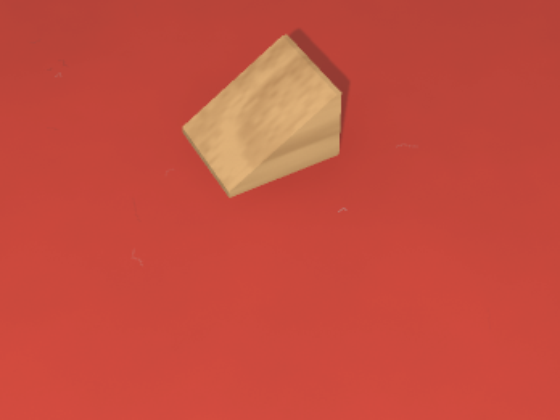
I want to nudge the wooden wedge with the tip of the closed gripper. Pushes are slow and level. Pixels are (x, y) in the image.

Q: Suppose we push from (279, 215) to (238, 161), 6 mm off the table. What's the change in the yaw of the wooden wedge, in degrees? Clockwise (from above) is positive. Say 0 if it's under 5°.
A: 23
